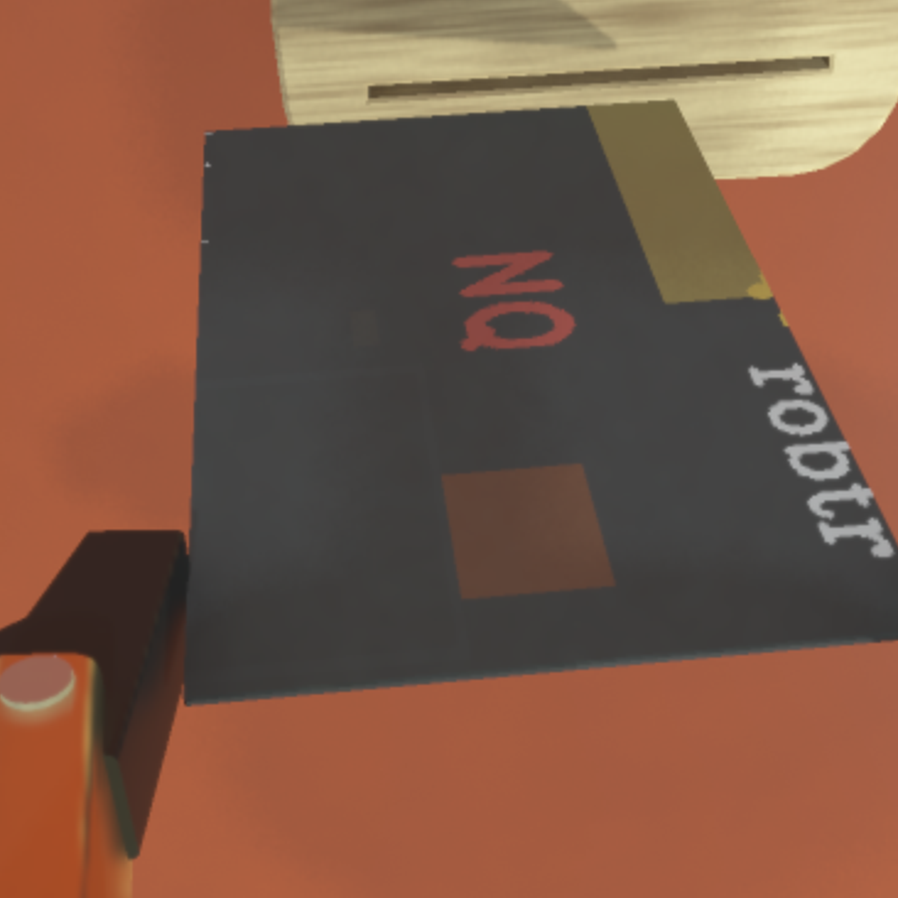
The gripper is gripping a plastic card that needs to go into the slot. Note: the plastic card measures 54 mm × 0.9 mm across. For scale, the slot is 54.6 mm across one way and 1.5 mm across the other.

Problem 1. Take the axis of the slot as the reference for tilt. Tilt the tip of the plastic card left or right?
Right
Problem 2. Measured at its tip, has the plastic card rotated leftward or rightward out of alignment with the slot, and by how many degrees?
Leftward, 6°
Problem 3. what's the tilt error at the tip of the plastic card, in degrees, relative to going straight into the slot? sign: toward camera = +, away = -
+6°
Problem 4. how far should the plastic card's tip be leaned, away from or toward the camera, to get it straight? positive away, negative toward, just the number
+6°
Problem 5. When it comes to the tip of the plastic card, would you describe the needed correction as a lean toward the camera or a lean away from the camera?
Away
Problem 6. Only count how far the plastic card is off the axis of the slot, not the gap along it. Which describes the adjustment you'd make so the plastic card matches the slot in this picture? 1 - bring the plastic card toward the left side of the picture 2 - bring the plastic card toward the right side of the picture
2
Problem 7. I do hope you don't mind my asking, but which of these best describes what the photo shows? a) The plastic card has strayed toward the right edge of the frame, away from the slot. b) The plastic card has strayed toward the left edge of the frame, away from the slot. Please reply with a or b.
b
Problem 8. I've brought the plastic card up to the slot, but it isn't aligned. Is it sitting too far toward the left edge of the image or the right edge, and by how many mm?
The left edge, 18.3 mm
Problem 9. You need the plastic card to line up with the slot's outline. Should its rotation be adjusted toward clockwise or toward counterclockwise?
It should be adjusted toward counterclockwise.
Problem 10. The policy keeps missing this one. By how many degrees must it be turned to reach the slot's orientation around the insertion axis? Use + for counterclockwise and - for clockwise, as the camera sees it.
2°
